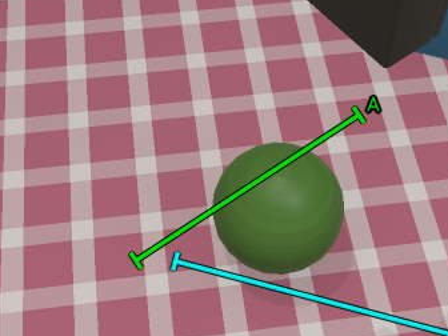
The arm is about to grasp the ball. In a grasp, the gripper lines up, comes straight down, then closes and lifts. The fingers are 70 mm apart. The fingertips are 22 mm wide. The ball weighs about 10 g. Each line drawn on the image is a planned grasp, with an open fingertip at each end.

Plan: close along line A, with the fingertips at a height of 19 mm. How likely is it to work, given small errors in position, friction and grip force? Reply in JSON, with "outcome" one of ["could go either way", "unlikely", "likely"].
{"outcome": "likely"}
